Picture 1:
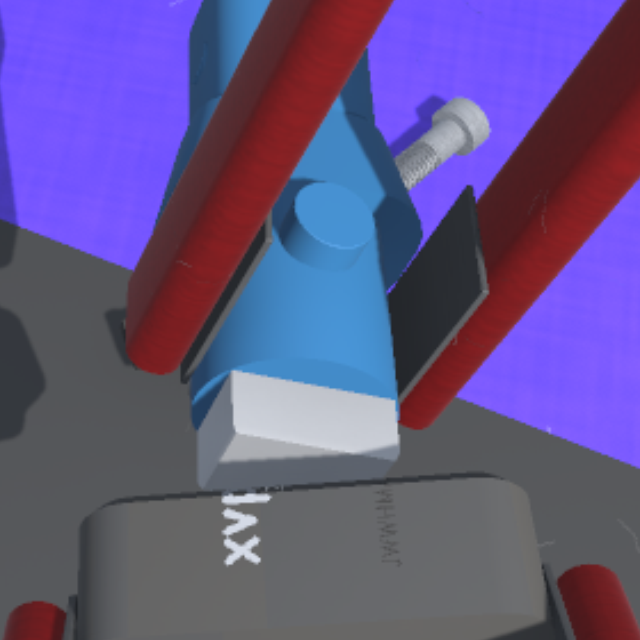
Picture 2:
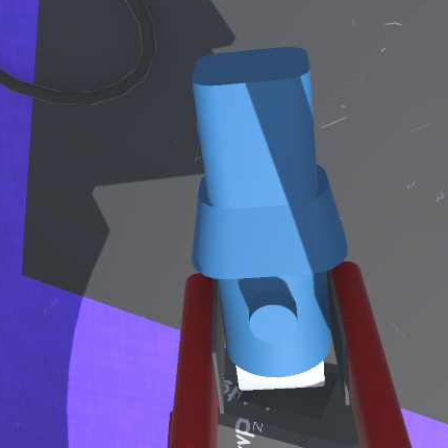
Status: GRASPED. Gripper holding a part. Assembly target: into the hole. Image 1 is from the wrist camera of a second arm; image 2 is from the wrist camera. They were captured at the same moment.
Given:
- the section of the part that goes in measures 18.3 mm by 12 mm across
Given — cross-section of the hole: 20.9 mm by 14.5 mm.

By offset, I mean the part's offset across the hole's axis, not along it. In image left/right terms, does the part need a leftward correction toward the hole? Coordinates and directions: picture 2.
No

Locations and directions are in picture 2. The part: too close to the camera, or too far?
Too close

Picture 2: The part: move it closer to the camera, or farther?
Farther

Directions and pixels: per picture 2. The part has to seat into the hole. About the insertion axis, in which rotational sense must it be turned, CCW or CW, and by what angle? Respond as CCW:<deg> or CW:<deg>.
CW:22.7

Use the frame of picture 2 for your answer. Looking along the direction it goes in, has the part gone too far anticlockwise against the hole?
Yes

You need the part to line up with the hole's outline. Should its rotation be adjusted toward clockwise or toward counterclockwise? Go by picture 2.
It should be adjusted toward clockwise.

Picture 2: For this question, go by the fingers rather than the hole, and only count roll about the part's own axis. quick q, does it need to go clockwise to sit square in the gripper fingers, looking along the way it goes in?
no

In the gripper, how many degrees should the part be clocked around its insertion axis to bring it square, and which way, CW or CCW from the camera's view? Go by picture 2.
2.2° CCW

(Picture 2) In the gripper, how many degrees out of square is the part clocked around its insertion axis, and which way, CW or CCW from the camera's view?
2.2° CW
